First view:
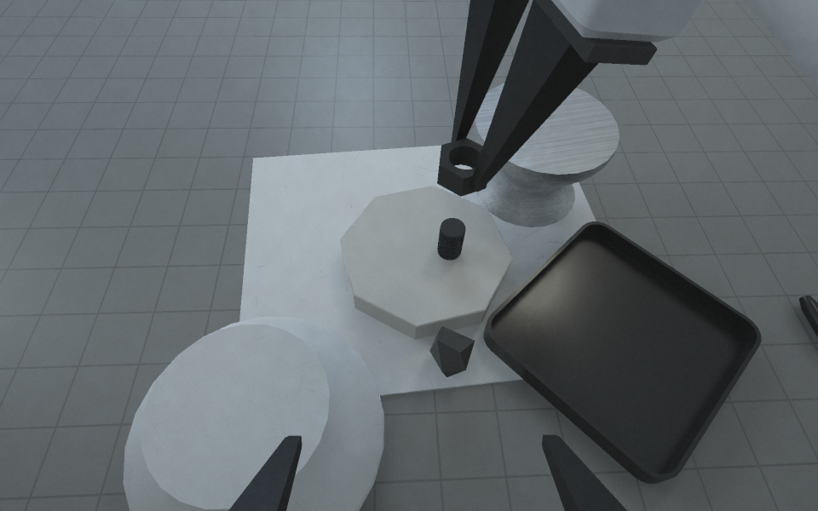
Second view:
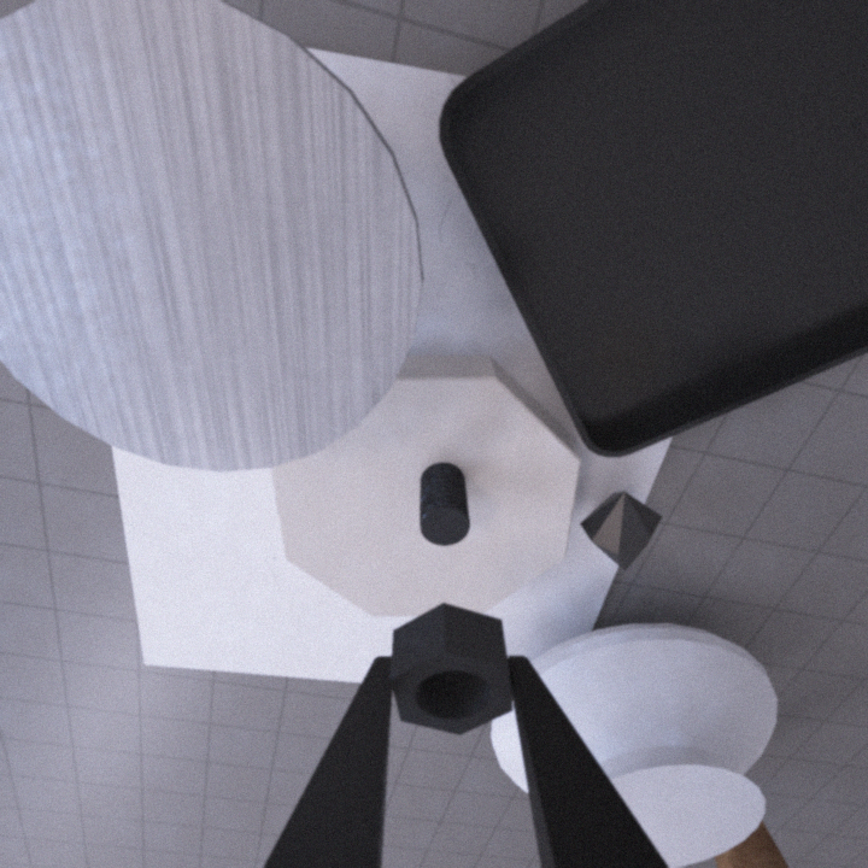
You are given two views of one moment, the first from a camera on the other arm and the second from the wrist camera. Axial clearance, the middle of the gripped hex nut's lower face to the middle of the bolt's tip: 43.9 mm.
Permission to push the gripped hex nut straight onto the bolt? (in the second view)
Yes. It's lined up and straight, so slide it straight on.
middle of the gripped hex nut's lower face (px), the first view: x=462, y=176
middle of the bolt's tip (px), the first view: x=453, y=227
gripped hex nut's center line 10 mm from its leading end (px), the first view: x=464, y=162
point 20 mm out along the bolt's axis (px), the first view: x=456, y=205
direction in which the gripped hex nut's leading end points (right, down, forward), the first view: [-0.02, 0.57, 0.82]
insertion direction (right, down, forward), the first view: [-0.03, 0.57, 0.82]
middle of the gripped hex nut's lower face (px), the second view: x=450, y=644
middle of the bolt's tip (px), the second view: x=444, y=527
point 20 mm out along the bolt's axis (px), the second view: x=447, y=574
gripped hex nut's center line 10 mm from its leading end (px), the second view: x=452, y=681
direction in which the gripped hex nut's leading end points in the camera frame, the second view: [-0.01, -0.51, 0.86]
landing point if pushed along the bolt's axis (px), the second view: x=444, y=527
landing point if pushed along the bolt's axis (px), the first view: x=453, y=227
